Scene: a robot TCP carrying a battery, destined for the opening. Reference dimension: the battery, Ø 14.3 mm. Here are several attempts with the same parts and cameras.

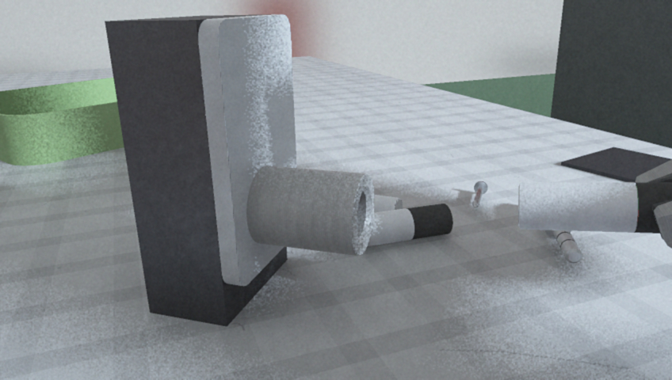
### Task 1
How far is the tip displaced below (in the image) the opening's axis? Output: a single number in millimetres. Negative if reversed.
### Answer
-7

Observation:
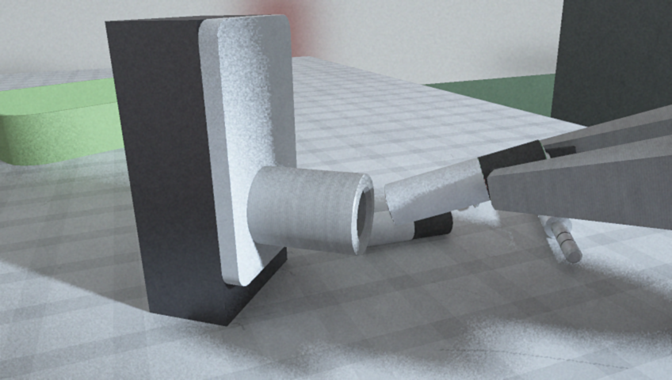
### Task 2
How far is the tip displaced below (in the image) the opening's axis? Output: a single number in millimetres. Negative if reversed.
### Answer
-4

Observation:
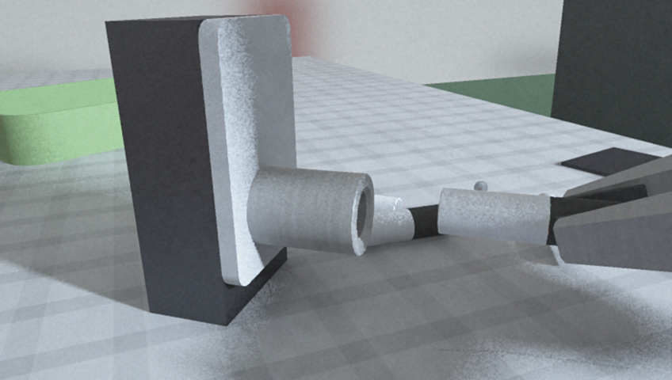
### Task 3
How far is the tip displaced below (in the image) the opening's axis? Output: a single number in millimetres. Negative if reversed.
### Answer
-4

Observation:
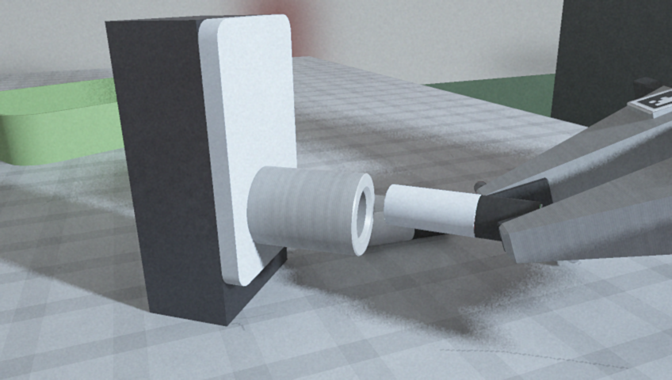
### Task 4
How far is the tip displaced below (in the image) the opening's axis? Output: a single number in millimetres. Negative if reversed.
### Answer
-4

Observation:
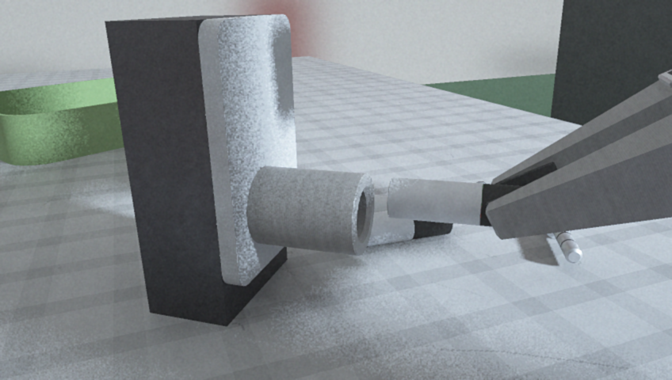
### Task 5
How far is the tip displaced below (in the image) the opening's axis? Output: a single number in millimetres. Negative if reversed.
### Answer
-7

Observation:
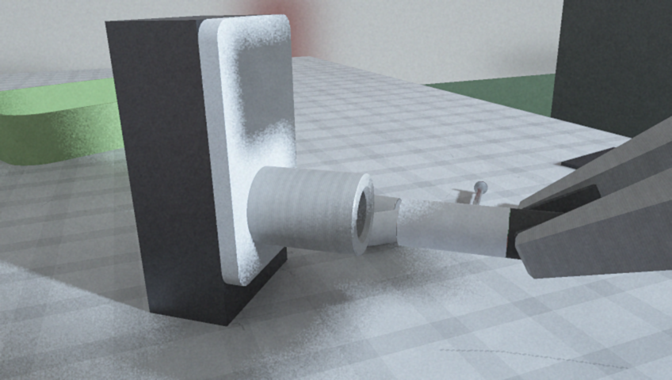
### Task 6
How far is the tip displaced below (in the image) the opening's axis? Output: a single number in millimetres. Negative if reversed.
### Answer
1

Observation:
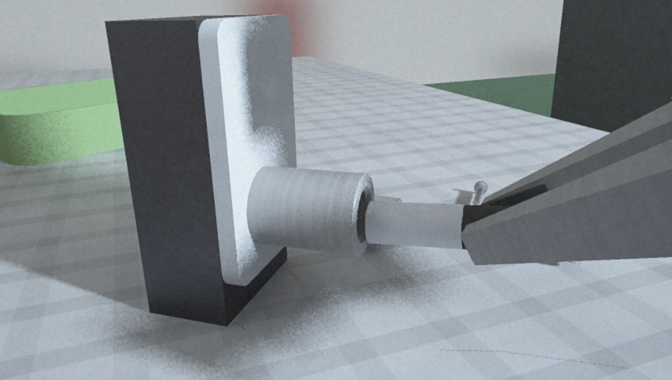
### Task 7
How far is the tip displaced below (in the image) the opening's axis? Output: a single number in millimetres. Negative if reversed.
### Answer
2

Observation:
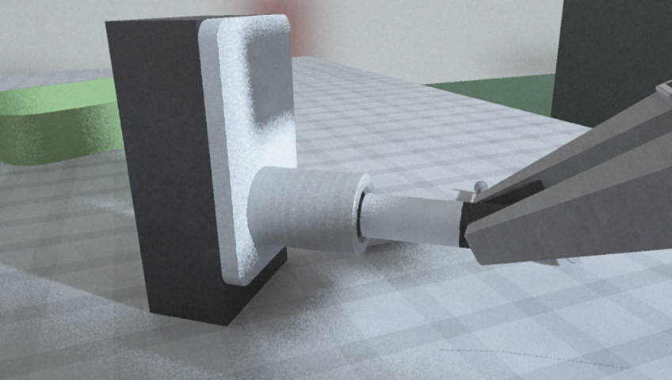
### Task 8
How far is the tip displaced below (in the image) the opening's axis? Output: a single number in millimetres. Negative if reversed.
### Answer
0
